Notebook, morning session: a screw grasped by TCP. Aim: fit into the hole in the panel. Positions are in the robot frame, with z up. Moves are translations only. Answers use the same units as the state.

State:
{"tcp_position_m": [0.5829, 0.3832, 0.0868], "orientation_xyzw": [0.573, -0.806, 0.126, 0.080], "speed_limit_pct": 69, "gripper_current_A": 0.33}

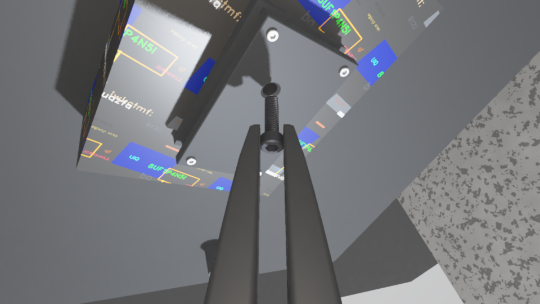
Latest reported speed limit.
69%
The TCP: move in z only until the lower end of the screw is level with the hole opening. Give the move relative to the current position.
[0.0000, 0.0000, -0.0075]
